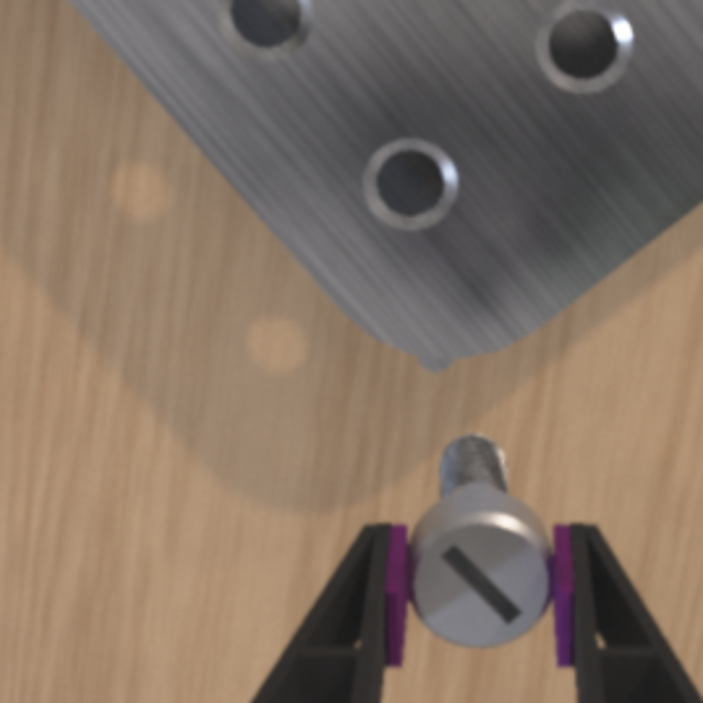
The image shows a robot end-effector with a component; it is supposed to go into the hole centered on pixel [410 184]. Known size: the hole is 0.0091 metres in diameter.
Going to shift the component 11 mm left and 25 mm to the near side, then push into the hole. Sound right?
Not yet. Swing the component's tail end 2° left, pivoting on its tip. Then make that move, and push it straight in.
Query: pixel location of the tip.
(472, 463)
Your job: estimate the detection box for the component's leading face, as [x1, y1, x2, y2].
[440, 433, 504, 493]
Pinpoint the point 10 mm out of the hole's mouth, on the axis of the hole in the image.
(407, 203)
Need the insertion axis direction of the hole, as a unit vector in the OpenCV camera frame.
[0.00, -0.26, 0.96]
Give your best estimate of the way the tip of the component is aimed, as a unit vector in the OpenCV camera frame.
[-0.04, -0.26, 0.96]
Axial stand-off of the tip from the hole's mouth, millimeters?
Unclear from nearly end-on: about 13 to 38 mm. A side view would help.
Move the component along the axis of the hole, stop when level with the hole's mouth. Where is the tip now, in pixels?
(474, 371)
